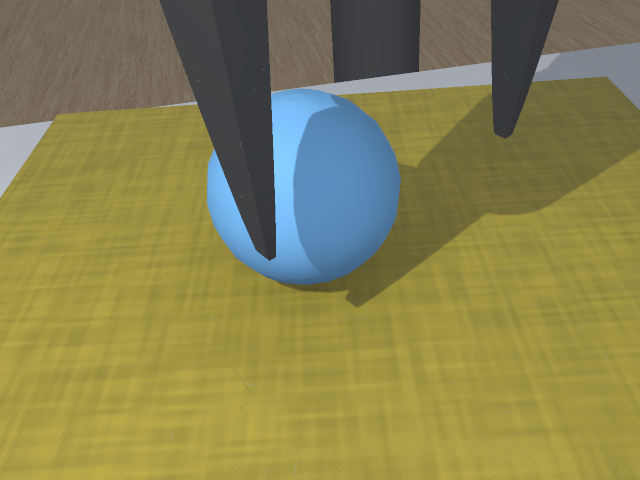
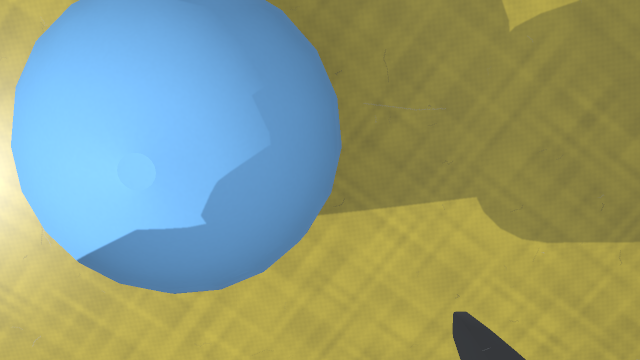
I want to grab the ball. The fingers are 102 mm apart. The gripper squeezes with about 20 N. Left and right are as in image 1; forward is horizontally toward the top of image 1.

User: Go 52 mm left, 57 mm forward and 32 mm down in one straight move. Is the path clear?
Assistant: Yes
